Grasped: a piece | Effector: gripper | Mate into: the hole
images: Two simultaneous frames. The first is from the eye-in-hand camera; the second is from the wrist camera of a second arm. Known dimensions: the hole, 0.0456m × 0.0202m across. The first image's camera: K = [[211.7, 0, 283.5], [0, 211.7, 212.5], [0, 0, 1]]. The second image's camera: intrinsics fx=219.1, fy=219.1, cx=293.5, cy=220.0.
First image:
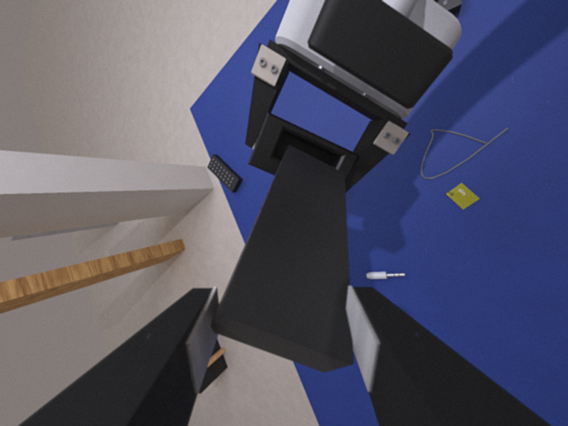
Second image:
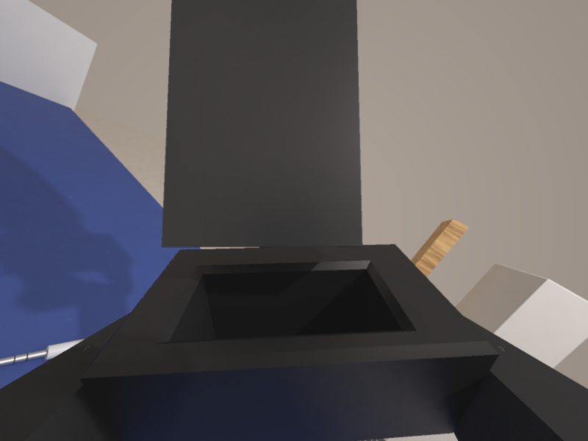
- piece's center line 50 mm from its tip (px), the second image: x=268, y=52
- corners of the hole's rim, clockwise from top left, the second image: x=201, y=269, x=367, y=264, x=404, y=324, x=166, y=335
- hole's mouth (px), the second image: x=287, y=292

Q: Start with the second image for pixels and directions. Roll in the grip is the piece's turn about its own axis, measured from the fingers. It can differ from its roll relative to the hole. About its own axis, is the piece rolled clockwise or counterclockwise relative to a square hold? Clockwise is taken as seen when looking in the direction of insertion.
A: clockwise
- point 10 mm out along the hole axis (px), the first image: x=309, y=156
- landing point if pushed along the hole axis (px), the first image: x=309, y=168

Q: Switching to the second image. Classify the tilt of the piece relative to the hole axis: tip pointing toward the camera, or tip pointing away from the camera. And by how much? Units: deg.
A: toward, 28°

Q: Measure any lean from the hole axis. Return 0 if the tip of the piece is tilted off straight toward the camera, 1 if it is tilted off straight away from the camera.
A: 0

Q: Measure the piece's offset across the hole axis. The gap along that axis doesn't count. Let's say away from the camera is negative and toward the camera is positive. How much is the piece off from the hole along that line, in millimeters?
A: -7 mm

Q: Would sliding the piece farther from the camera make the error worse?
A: Yes
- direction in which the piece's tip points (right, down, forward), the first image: [0.19, -0.64, 0.74]
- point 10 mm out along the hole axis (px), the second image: x=287, y=256

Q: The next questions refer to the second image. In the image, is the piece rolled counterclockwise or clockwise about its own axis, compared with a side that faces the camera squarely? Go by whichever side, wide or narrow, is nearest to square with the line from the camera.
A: clockwise
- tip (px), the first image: x=311, y=168
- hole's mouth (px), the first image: x=307, y=156
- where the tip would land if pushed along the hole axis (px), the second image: x=268, y=274

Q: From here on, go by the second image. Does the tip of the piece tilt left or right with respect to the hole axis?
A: left

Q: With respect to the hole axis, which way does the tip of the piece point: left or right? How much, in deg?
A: left, 2°
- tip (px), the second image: x=266, y=245
